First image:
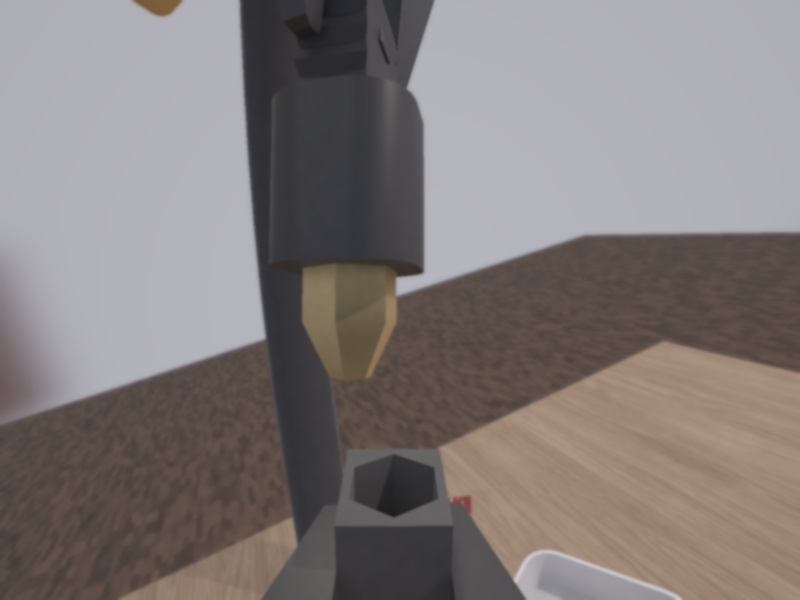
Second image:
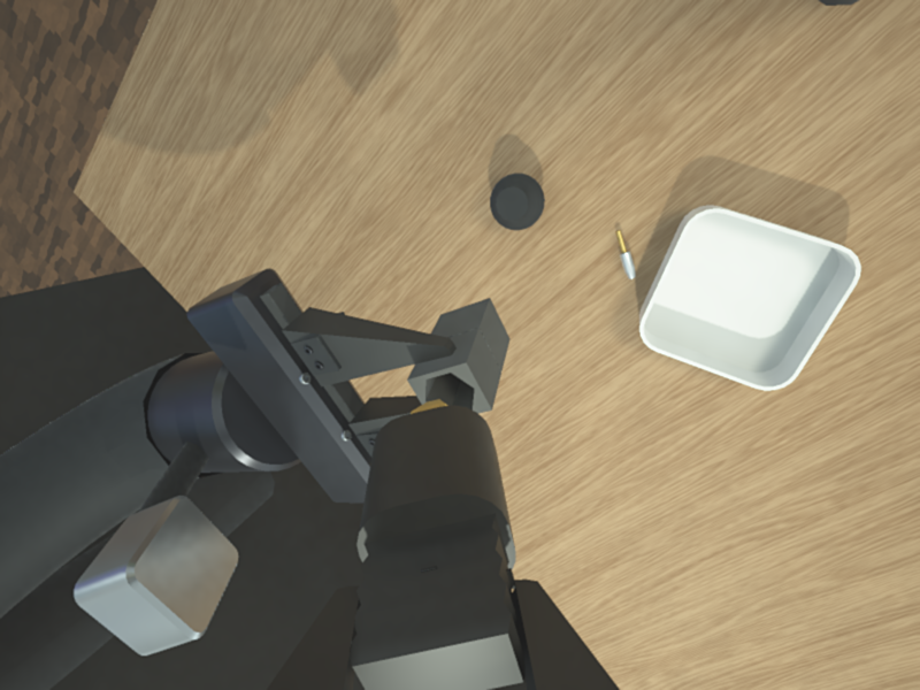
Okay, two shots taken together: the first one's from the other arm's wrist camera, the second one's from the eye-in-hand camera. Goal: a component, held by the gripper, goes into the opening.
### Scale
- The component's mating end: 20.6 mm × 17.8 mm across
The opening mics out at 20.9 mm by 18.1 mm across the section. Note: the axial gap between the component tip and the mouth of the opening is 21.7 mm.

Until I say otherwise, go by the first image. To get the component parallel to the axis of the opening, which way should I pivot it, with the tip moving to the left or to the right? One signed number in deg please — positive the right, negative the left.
1

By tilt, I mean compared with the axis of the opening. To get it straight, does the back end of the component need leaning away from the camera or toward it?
Toward the camera

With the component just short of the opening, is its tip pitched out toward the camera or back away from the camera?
Out toward the camera

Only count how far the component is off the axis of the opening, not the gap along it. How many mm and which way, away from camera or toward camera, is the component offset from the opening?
6.1 mm away from the camera.

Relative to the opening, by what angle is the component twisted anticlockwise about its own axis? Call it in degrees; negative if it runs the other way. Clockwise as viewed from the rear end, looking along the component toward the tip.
-12

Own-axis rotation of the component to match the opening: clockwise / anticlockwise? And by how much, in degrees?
anticlockwise, 12°

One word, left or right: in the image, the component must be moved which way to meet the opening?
right
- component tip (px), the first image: (350, 377)
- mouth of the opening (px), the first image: (393, 482)
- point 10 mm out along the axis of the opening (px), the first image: (394, 440)
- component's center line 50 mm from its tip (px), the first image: (352, 148)
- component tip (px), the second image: (435, 410)
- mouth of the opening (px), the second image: (449, 395)
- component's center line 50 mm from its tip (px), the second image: (437, 529)
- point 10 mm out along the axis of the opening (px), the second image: (442, 412)
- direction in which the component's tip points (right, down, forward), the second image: [-0.05, -0.43, 0.90]
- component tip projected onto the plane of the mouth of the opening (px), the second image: (451, 371)
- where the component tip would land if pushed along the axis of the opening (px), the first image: (352, 466)
